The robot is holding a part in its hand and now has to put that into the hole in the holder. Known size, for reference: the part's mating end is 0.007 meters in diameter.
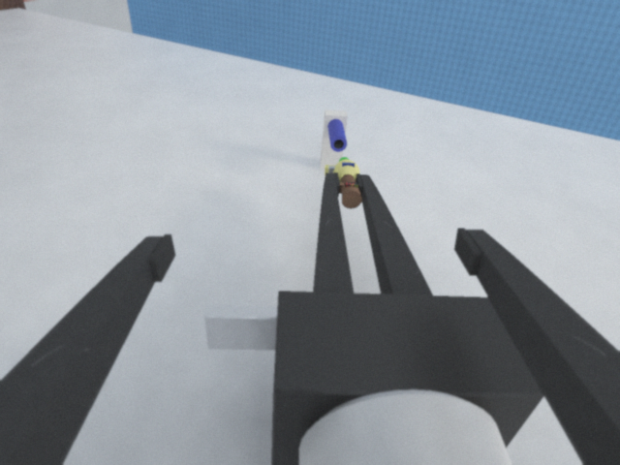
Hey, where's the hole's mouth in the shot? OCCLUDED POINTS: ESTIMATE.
(338, 144)

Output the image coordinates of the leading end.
(344, 161)

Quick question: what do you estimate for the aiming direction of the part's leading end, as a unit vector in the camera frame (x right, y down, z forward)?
[-0.03, -0.61, 0.80]

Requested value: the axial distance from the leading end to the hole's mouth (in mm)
25.7

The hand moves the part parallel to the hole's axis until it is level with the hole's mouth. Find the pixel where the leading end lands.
(340, 144)

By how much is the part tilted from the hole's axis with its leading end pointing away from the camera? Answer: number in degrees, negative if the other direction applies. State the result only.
0
